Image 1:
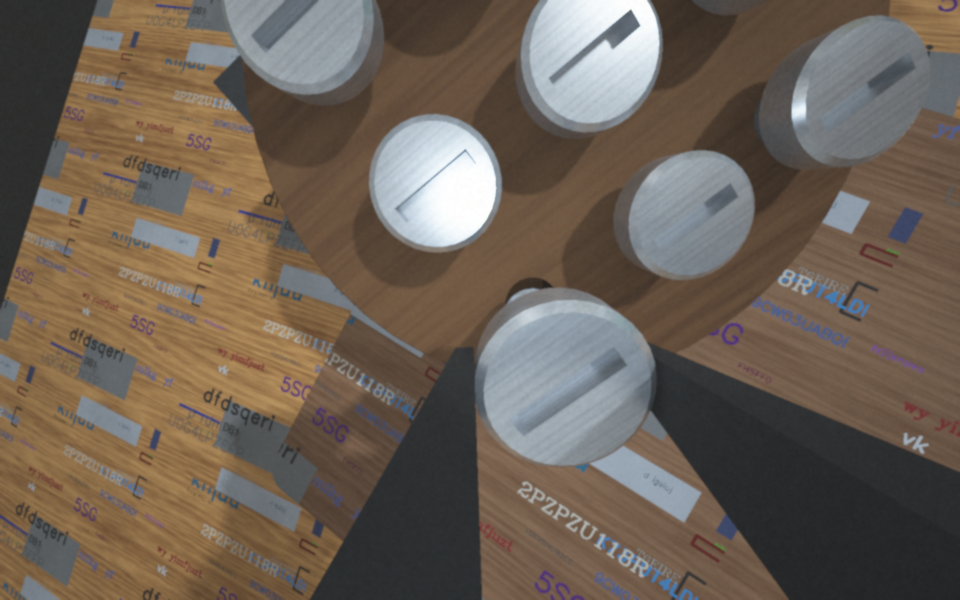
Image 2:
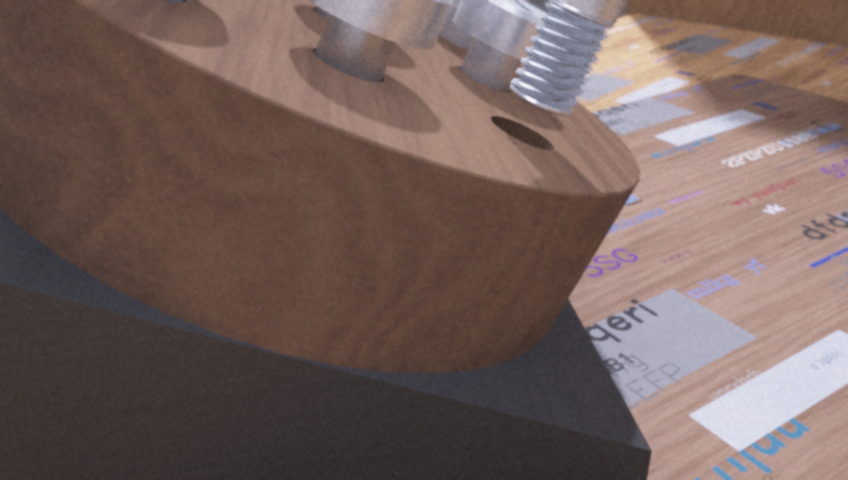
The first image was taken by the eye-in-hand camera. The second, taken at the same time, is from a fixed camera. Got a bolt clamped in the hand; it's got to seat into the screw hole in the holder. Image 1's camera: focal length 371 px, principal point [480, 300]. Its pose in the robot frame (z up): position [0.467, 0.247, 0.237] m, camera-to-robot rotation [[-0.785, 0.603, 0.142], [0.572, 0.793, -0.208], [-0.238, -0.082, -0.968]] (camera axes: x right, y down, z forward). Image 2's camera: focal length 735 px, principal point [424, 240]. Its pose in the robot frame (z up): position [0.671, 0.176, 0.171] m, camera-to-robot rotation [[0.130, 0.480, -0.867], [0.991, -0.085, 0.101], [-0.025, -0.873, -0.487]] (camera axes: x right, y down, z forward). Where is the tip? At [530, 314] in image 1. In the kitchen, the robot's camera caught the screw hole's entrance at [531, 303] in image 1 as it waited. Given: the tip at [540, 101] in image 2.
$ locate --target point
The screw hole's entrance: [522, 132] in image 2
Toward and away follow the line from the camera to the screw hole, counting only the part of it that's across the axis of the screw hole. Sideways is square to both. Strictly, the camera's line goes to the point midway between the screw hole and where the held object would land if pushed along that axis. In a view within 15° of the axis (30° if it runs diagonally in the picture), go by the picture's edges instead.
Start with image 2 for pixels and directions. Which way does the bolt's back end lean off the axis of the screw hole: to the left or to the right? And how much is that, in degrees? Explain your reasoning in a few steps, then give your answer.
Tip at [540, 101]
20 mm back along its center line: [570, 34]
If it were straight, that would be at [574, 35]
The difference has a component of 3.4 px to the left
At about 3.67 px/mm, that's 3.4 / 3.67 = 0.9 mm
Its back end leans asin(0.9 / 20) = 3° that way, so its tip points to the right
Answer: 3° left
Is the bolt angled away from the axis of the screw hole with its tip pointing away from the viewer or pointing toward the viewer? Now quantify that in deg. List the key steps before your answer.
If it were straight, the bolt would be seen about 80° from end-on
It's seen about 79° from end-on
Its back end leans 80 - 79 = 1° toward the viewer, so its tip points away from the viewer
Answer: 1° away
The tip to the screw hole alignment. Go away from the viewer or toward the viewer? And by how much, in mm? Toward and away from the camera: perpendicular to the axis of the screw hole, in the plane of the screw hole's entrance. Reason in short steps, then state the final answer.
Image 2: tip at [540, 101], screw hole at [522, 132]
Image 1: tip at [530, 314], screw hole at [531, 303]
Let g be the gap along the axis, d the offset away from image 2's camera, and s the offset to the right in image 2
s ≈ 0.4 mm
In image 2 it looks 10.0 mm out along the axis: 0.98 g + 0.22 d = 10.0
In image 1 it looks -2.4 mm across the axis (right is positive): 0.96 d - 0.27 s = -2.4
Solving: g = 10.7 mm, d = -2.4 mm
Answer: 2.4 mm away
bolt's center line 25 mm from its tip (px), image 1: [541, 337]
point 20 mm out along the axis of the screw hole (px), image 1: [541, 319]
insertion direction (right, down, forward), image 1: [-0.03, -0.26, 0.96]
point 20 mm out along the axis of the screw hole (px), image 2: [554, 70]
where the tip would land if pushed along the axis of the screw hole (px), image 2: [522, 135]
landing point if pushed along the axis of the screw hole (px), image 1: [526, 306]
